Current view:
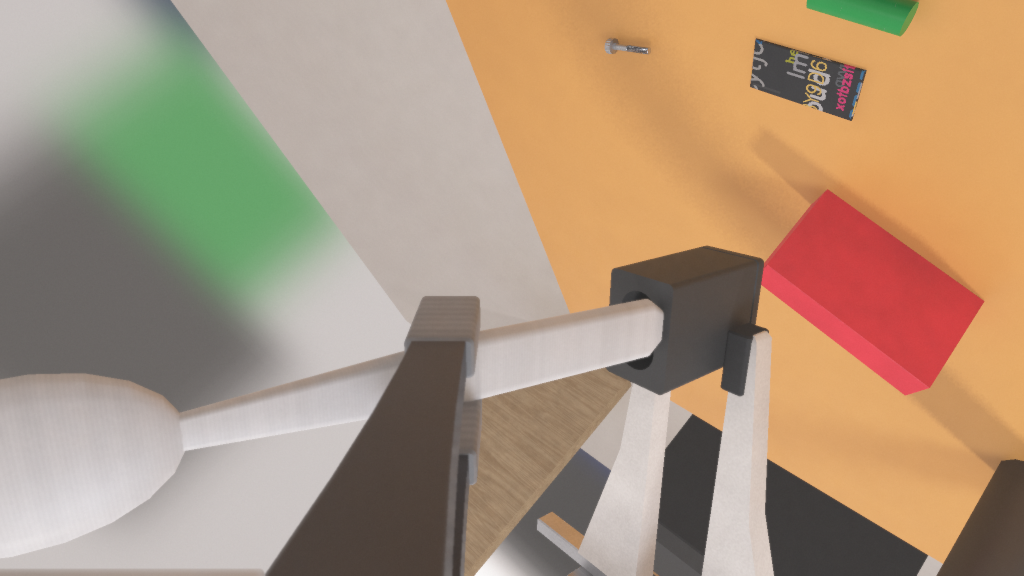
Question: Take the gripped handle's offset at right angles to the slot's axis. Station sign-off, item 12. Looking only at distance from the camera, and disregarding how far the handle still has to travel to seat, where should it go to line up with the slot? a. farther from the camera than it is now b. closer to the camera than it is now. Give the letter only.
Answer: a
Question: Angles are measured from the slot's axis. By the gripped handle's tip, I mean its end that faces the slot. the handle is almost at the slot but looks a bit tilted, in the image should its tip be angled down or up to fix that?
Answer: its tip should be angled up.
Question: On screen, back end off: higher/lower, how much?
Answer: Higher, 5°
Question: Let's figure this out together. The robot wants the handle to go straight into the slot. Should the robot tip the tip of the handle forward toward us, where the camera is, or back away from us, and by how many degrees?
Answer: Back away from us, 5 degrees.
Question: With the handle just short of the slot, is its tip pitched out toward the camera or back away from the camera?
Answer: Out toward the camera
